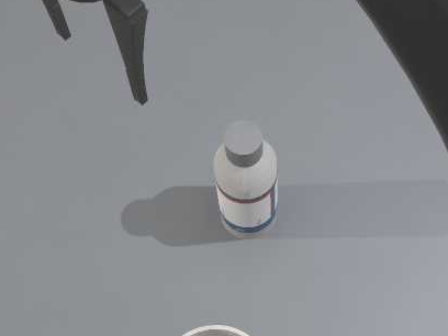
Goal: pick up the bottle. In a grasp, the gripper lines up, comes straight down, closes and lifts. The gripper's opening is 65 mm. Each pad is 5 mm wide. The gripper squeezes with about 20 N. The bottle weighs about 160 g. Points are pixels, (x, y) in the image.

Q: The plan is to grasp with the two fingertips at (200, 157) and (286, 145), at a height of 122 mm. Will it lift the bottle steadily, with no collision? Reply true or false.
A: true
